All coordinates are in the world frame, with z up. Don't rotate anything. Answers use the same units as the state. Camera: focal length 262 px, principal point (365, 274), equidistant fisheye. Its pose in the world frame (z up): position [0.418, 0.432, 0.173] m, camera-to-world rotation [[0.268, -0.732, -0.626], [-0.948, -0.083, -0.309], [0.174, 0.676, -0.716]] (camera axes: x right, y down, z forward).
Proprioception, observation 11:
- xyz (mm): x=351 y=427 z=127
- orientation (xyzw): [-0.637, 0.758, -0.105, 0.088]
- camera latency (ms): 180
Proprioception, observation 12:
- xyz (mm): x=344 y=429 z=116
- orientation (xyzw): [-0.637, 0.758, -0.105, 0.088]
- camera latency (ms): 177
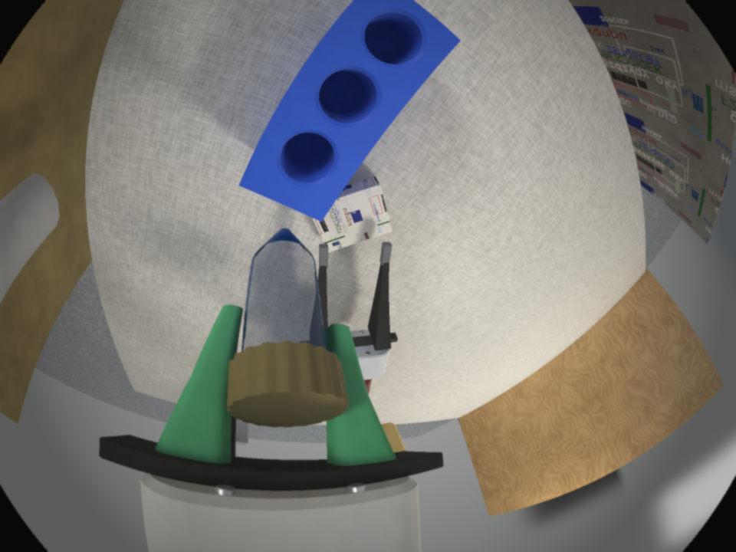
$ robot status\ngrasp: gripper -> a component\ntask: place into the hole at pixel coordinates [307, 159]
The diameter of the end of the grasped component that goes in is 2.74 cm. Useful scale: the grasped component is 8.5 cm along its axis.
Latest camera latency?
177 ms
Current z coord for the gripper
116
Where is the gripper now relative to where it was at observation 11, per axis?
x=-7 y=2 z=-11
